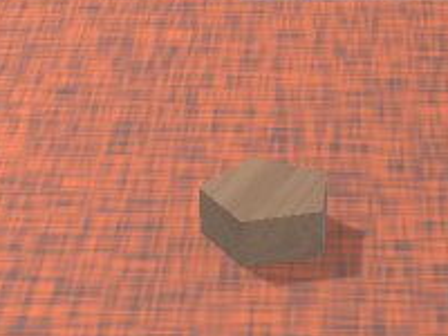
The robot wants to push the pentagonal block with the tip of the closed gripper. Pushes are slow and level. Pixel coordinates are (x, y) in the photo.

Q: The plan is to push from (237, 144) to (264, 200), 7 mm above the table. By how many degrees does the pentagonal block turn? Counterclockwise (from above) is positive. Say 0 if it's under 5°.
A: 0
